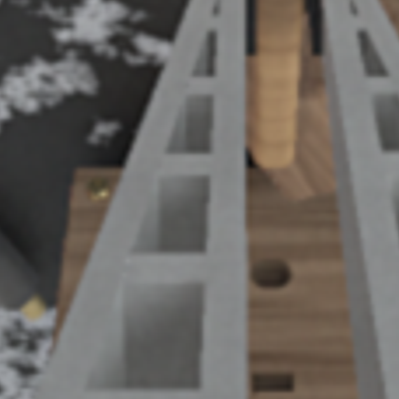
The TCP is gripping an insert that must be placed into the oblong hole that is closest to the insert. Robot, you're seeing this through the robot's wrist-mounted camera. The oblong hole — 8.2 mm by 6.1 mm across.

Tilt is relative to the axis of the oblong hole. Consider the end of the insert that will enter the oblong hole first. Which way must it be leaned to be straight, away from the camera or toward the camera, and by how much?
Toward the camera, 5.3°

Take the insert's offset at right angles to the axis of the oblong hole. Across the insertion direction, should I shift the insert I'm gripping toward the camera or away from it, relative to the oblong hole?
I should shift it toward the camera.
